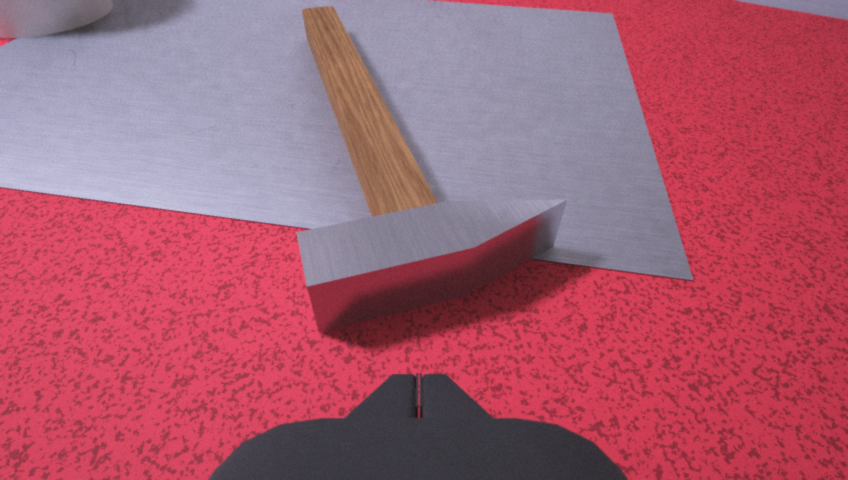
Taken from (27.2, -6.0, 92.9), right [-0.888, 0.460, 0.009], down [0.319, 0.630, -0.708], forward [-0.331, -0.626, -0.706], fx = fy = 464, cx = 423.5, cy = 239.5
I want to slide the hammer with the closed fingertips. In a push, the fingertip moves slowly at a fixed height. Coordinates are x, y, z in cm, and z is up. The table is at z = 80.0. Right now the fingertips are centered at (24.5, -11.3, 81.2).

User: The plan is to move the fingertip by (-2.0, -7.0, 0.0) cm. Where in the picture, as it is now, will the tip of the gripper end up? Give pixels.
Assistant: (382, 213)

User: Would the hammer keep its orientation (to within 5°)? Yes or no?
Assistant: No

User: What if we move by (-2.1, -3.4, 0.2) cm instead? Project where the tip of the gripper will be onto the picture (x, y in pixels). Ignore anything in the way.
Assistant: (430, 273)

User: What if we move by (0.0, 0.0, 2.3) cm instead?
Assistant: (419, 344)

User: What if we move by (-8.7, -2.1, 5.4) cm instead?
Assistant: (665, 98)

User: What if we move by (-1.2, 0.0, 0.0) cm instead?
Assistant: (458, 372)
